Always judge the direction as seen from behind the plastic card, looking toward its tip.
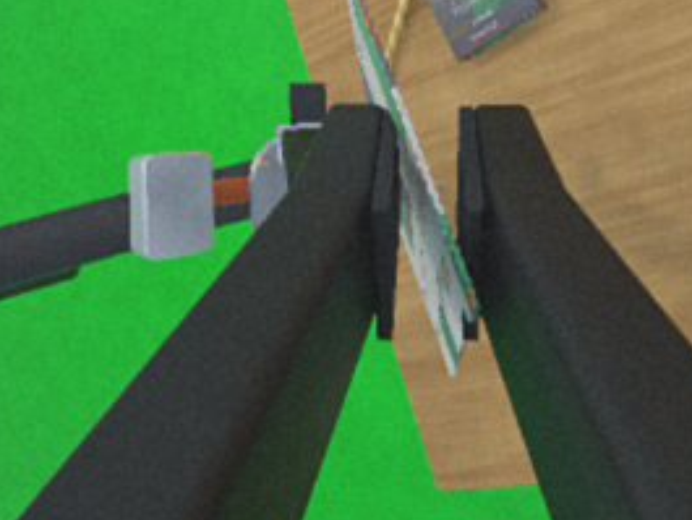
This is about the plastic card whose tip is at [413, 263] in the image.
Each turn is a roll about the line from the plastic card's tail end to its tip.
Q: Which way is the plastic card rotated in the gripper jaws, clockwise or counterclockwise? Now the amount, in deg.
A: Counterclockwise, 20°
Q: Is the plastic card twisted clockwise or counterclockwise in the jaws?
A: Counterclockwise
